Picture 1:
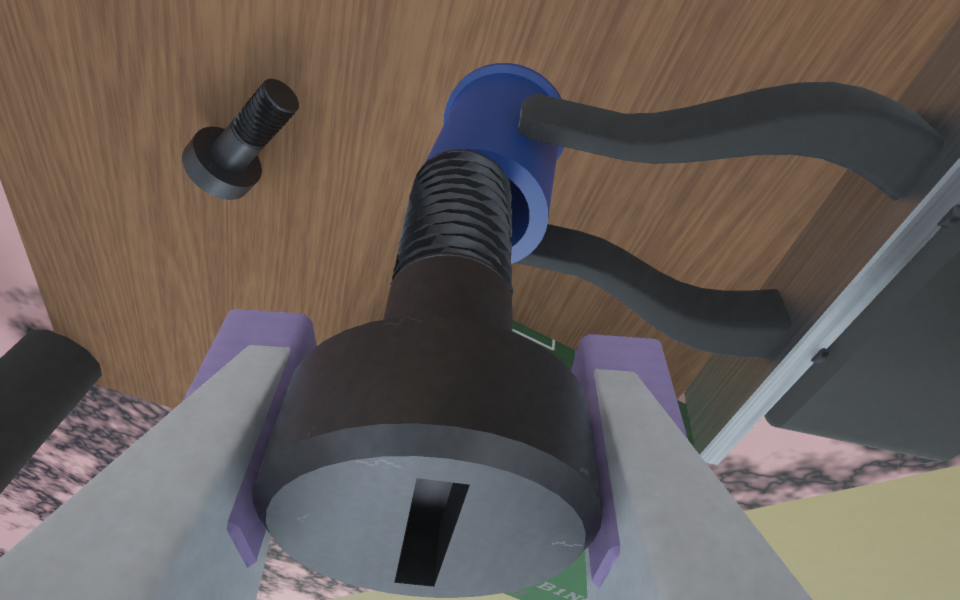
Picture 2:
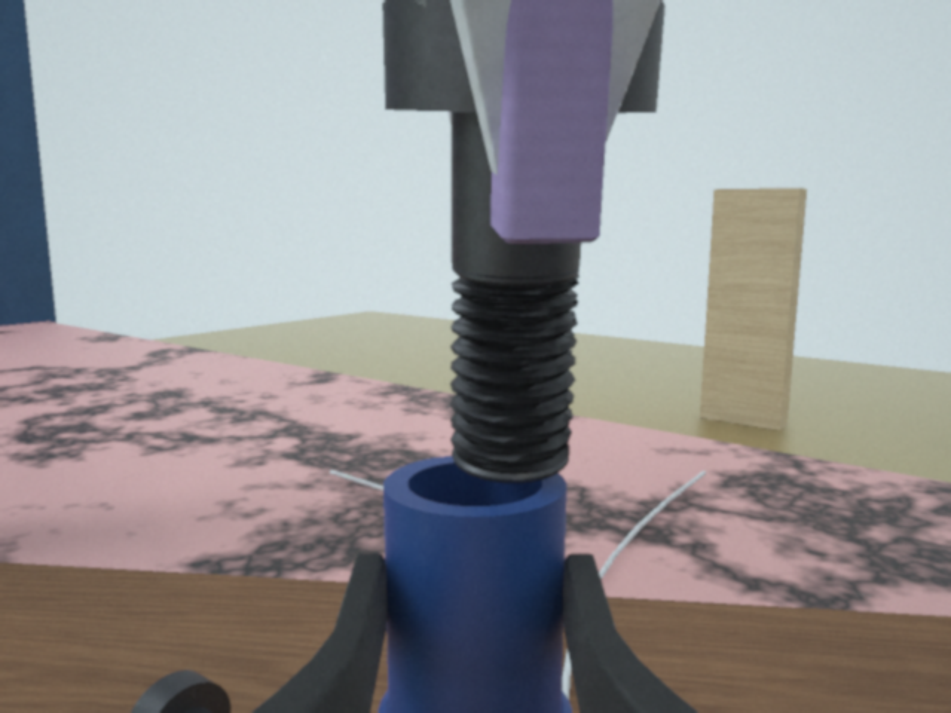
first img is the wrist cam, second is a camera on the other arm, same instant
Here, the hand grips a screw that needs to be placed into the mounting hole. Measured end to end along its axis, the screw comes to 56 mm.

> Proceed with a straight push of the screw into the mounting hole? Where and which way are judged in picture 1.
Not yet. Swing the screw's tail end 8 deg left, pivoting on its tip. Shift the screw 3.7 mm right and 4.3 mm to the far side. Then push it straight in.
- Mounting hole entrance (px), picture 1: (478, 213)
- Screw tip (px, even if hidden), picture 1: (461, 192)
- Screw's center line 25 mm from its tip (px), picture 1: (450, 298)
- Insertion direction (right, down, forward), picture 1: [0.17, -0.66, 0.73]
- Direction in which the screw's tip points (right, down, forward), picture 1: [0.03, -0.68, 0.73]
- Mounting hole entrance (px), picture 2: (475, 482)
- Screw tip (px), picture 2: (510, 458)
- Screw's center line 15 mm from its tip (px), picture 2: (513, 349)
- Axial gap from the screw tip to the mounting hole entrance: 2.2 mm
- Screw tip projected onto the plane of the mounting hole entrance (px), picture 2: (510, 473)
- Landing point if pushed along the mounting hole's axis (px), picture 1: (464, 185)
